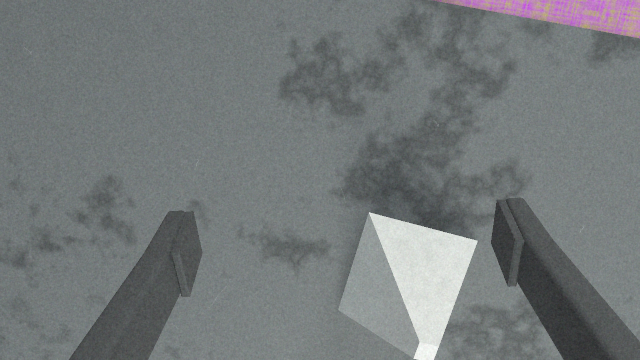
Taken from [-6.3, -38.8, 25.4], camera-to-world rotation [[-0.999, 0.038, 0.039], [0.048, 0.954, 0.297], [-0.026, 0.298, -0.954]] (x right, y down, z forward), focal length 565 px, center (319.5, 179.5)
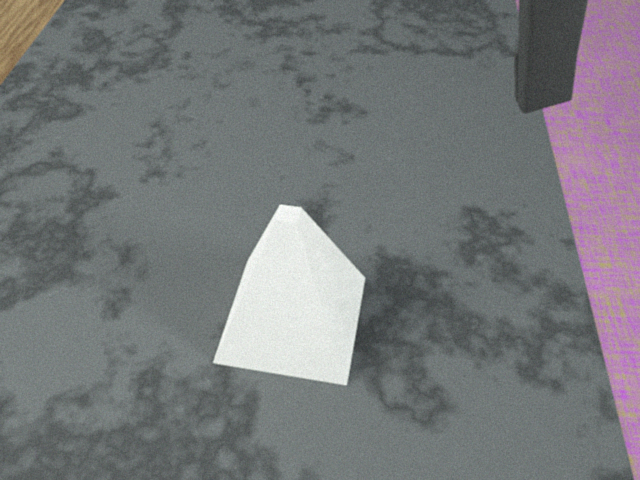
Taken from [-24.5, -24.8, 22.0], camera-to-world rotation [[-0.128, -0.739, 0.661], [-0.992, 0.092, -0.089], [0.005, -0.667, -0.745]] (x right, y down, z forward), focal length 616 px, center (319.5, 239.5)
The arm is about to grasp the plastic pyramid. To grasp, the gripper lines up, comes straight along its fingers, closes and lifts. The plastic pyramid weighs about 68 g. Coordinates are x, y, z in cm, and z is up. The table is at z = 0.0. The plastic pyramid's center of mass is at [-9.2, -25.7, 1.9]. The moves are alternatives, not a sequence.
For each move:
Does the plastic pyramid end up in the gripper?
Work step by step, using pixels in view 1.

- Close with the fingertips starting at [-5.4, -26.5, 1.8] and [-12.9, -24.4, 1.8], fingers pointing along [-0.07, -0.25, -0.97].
Open fingertips: [327, 281] and [489, 315]
Their height above the table: 1.8 cm
Way in: clear.
The fingers overlap it by 4.0 cm from their tips.
Width at the pads: 4.2 cm
Once gripped, the pads press on it about 20° from head-on.
Weight: about 68 g
Center of mass: [411, 294]
The pads can hold that.
Answer: Yes.

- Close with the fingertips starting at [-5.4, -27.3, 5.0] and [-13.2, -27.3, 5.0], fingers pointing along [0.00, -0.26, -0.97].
Open fingertips: [326, 299] and [520, 293]
Their height above the table: 5.0 cm
Way in: clear.
The fingers overlap it by 1.7 cm from their tips.
They meet a corner or a slope.
That's too steep for friction to hold.
Answer: No.

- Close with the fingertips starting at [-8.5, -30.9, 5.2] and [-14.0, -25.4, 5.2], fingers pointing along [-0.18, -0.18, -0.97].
Open fingertips: [403, 215] and [539, 338]
Their height above the table: 5.2 cm
Way in: clear.
Between the pads: nothing. They close 1.2 cm to the side of it.
Answer: No.

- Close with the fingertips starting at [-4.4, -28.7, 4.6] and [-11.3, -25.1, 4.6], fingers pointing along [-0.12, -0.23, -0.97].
Open fingertips: [300, 264] and [469, 337]
Their height above the table: 4.6 cm
Way in: clear.
The fingers overlap it by 2.0 cm from their tips.
Width at the pads: 2.3 cm
Once gripped, the pads press on it about 20° from head-on.
Weight: about 68 g
Center of mass: [411, 294]
The pads can hold that.
Answer: Yes.

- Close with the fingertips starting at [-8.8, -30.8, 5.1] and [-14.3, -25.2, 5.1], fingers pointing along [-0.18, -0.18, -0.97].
Open fingertips: [409, 219] and [545, 341]
Their height above the table: 5.1 cm
Way in: clear.
Between the pads: nothing. They close 1.2 cm to the side of it.
Answer: No.
